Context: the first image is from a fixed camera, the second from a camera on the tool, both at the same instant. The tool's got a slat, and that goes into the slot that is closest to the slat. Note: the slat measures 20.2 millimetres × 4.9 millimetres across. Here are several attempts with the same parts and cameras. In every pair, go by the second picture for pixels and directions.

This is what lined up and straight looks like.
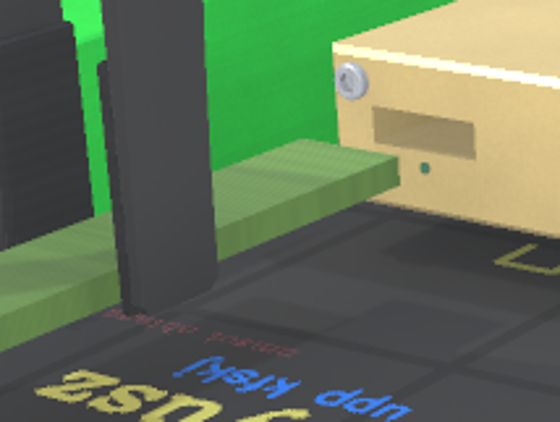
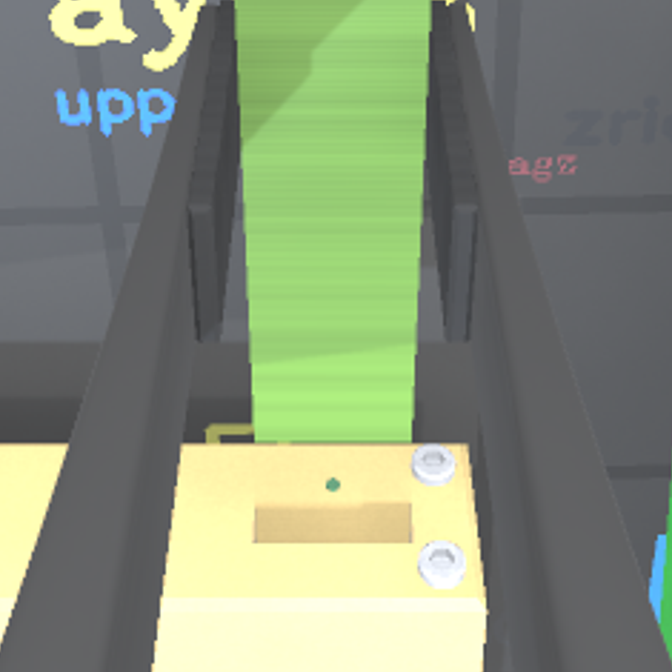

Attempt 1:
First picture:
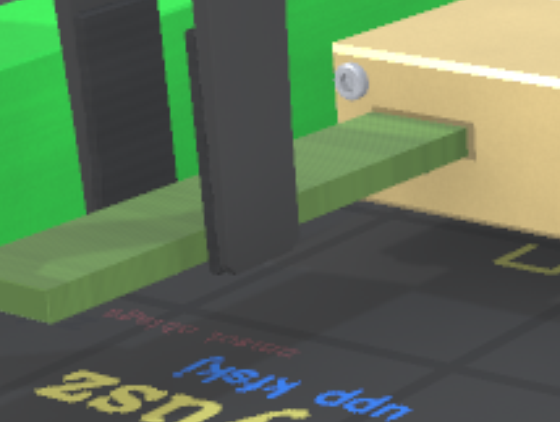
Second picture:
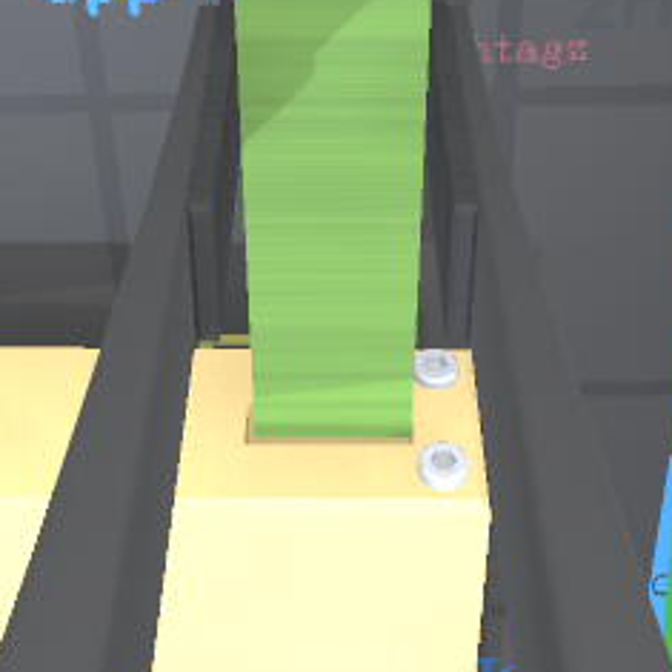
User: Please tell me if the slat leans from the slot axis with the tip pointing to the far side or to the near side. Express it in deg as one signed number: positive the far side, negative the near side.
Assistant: 0.5
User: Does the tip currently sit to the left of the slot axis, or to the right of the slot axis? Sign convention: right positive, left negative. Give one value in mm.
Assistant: 1
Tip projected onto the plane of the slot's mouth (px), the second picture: [333, 424]
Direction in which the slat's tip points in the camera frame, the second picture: [0.00, 0.86, 0.51]

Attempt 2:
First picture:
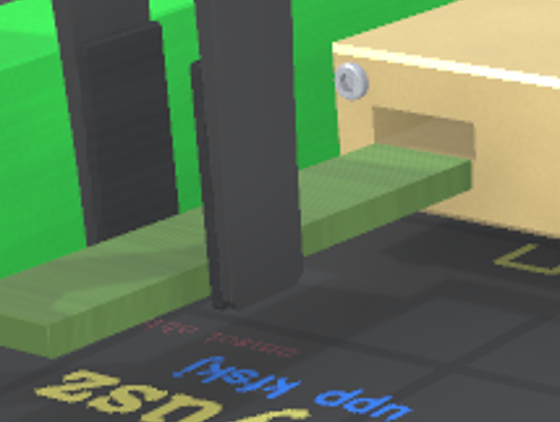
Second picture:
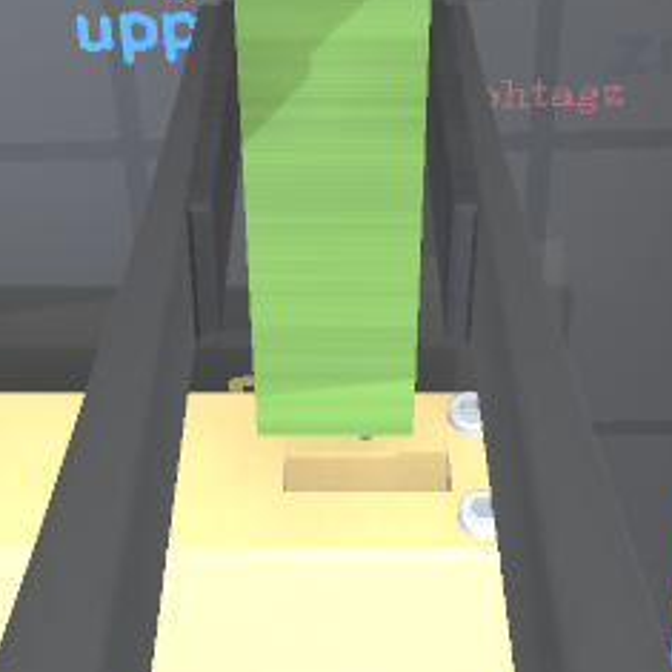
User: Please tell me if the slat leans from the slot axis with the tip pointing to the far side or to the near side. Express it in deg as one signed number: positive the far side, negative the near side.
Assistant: 1.2
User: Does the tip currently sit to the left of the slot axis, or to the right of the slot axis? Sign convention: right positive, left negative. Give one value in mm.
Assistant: -4
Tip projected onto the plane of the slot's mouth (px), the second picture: [335, 449]
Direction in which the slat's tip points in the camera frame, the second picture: [0.01, 0.86, 0.51]

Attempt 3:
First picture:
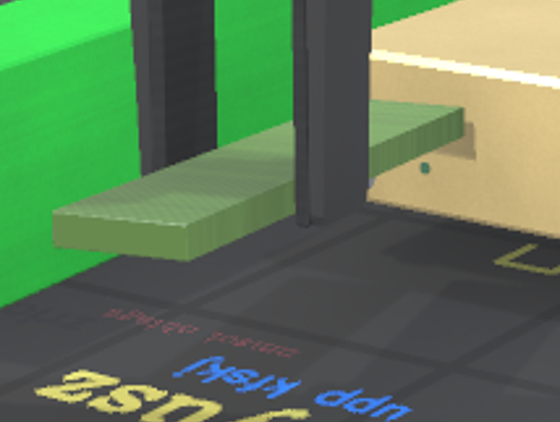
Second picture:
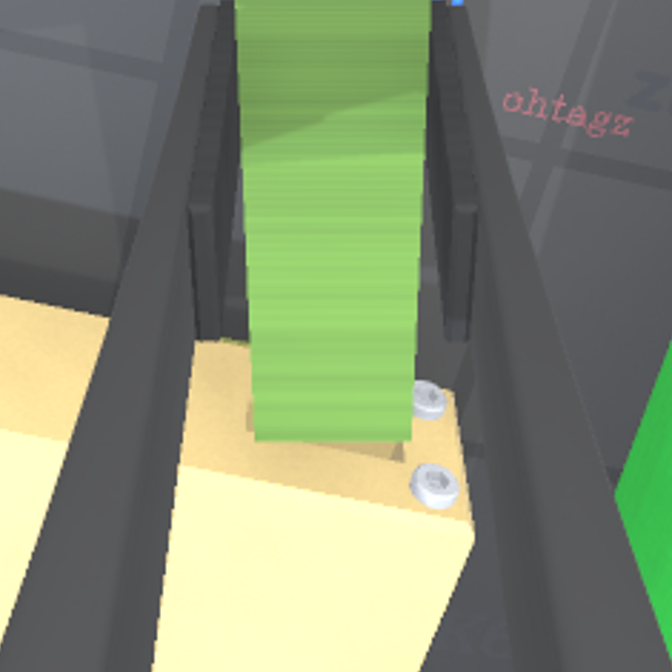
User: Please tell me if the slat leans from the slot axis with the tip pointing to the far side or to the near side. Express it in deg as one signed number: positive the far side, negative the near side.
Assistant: 9.7
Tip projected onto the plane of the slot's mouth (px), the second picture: [325, 449]
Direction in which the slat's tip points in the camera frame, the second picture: [0.00, 0.87, 0.49]

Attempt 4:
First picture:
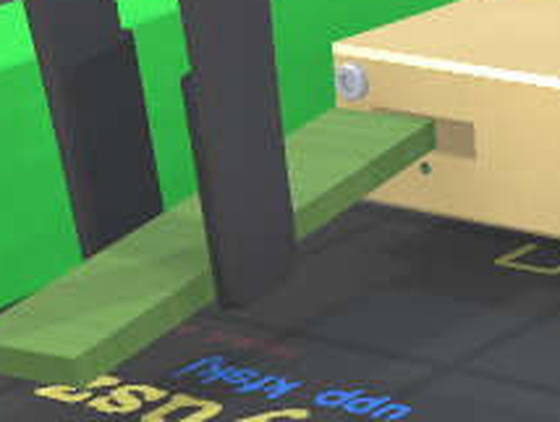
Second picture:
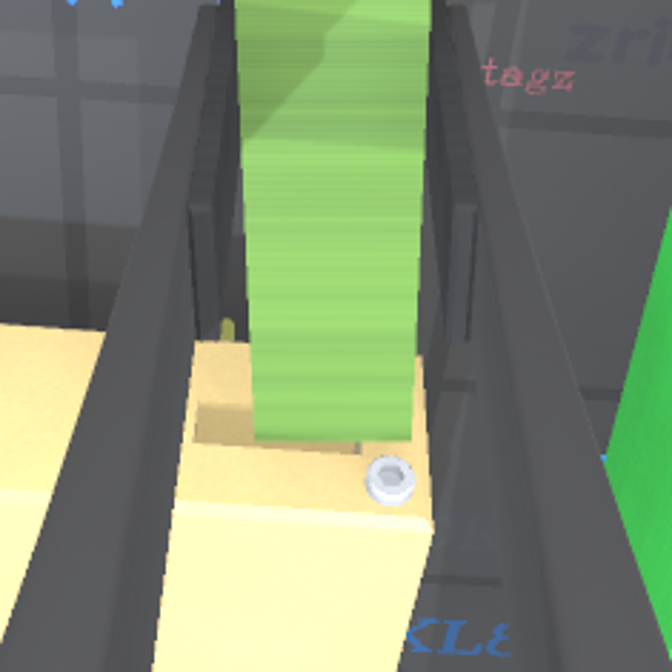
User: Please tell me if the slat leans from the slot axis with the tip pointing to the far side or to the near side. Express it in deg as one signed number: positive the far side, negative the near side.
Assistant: -5.1
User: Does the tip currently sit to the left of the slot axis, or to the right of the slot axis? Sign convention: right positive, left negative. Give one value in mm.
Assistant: 7
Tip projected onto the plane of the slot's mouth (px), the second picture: [331, 435]
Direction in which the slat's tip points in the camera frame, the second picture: [0.00, 0.87, 0.49]
